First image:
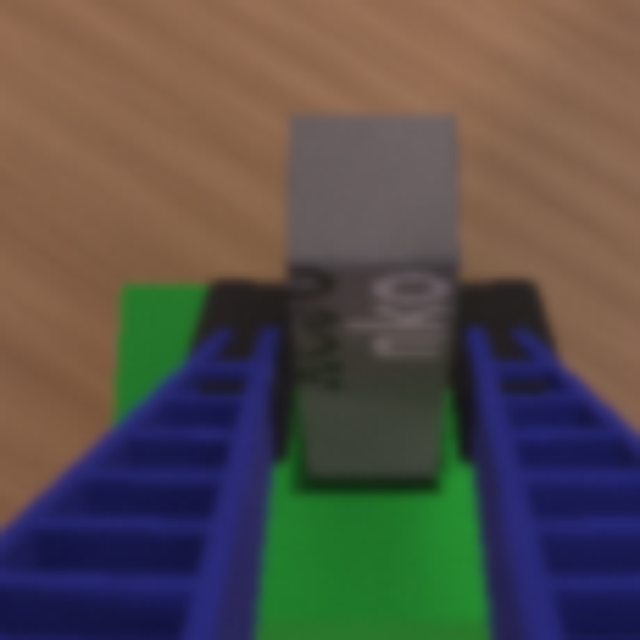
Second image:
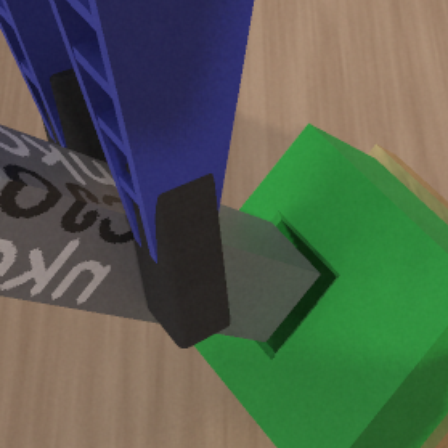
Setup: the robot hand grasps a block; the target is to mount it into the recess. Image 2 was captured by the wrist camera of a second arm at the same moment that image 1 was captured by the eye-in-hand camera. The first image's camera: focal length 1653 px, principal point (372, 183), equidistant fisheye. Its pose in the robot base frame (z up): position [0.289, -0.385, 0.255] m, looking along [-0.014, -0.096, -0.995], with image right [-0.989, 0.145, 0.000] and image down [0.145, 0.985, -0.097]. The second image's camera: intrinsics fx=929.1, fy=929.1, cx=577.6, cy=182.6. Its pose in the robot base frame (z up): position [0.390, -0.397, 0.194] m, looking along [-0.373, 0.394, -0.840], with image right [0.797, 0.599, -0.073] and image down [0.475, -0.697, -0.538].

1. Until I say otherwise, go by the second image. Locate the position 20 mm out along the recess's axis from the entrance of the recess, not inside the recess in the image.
(198, 264)
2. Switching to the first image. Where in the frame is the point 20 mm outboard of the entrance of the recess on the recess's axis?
(369, 363)
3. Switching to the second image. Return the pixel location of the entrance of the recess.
(275, 283)
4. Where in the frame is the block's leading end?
(269, 281)
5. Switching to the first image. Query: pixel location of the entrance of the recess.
(369, 421)
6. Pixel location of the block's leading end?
(372, 418)
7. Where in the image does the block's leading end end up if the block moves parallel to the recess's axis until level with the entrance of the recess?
(372, 421)
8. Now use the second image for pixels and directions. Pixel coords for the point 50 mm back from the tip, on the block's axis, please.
(33, 217)
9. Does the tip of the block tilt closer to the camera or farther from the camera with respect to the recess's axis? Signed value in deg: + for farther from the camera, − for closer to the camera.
0
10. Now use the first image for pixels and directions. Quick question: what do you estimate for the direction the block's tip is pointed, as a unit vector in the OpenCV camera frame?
[0.00, 0.46, 0.89]
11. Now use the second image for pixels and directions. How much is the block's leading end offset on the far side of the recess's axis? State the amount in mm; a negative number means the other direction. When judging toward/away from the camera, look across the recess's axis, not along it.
0
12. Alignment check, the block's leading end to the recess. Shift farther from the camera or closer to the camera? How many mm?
0 mm
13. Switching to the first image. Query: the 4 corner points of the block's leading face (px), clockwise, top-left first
(311, 360), (434, 360), (435, 477), (309, 477)
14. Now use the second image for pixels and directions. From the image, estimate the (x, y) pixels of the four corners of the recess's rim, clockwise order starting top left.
(278, 218), (333, 276), (272, 352), (219, 291)
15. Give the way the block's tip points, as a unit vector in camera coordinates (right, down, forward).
[0.33, 0.27, 0.90]
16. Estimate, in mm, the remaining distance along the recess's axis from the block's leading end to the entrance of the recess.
1 mm
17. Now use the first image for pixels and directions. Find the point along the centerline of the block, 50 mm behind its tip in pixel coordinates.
(372, 249)
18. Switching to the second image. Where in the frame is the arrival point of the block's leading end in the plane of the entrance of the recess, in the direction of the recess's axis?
(274, 282)
